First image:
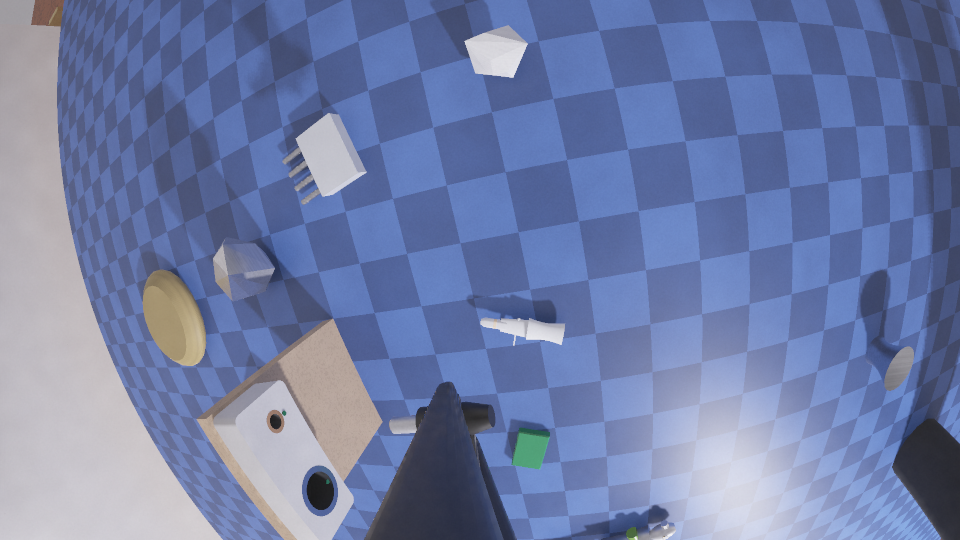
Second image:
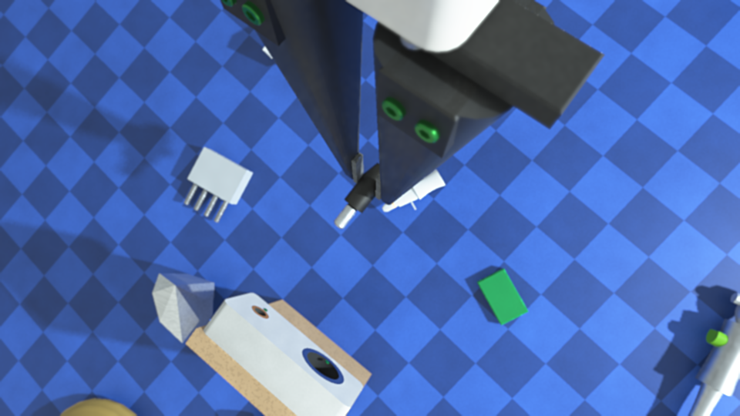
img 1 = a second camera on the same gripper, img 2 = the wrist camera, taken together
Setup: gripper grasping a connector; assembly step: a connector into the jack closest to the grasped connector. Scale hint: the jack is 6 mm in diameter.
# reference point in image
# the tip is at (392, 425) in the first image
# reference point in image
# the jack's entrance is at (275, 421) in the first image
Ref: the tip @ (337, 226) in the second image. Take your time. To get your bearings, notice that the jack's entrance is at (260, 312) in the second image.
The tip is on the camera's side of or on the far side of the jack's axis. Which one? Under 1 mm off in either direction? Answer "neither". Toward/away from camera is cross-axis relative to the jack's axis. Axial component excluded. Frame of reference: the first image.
far side
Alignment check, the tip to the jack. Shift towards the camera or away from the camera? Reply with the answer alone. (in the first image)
towards
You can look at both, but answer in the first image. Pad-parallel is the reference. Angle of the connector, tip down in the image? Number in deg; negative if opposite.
-2
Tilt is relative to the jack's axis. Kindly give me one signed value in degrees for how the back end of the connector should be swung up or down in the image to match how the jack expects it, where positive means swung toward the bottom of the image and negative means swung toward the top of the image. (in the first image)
-2°
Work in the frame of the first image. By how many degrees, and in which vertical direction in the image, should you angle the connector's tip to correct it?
2° down
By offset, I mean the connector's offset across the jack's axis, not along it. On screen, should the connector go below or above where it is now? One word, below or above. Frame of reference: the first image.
above
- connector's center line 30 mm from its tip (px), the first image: (484, 416)
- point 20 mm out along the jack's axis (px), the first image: (312, 419)
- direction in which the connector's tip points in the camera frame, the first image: [-0.94, 0.23, 0.26]
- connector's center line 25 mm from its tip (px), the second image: (373, 180)
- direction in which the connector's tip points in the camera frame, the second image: [-0.61, 0.79, 0.06]
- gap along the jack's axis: 51 mm
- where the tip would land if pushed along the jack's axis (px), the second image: (269, 319)
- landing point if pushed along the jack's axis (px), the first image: (282, 431)
